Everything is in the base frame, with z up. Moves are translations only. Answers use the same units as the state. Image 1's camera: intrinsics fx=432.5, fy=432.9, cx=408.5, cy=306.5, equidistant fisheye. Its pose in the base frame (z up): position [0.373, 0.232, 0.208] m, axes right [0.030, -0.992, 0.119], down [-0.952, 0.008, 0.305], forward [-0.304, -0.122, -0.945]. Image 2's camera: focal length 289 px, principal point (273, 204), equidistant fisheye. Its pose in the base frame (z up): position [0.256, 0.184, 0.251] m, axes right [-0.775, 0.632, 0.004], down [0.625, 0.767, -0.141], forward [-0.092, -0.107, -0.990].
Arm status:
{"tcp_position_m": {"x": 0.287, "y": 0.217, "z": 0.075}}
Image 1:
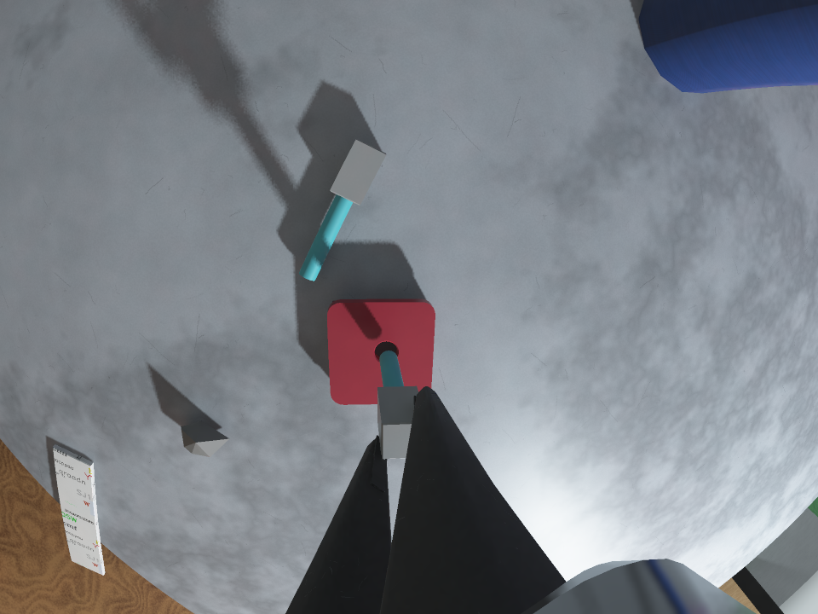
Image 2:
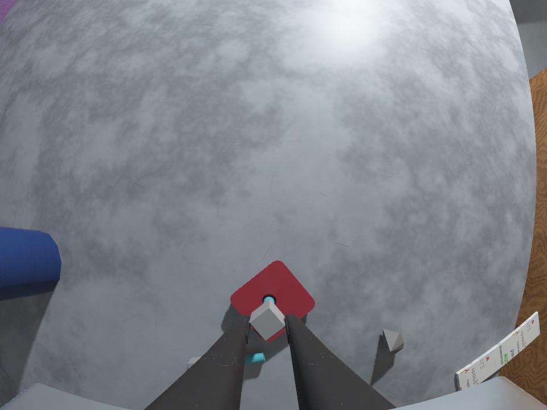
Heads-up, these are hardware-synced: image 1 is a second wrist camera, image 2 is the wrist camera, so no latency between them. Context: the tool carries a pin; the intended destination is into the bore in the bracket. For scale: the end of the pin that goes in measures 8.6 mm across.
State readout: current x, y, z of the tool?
{"x": 0.287, "y": 0.217, "z": 0.075}
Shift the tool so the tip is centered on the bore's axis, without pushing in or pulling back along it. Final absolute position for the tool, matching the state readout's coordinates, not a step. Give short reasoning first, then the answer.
Now at {"x": 0.287, "y": 0.217, "z": 0.075}
Move by {"x": 0.000, "y": 0.001, "z": 0.000}
x: 0.287 + 0.000 = 0.287
y: 0.217 + 0.001 = 0.218
z: 0.075 + 0.000 = 0.075
So: {"x": 0.287, "y": 0.218, "z": 0.075}
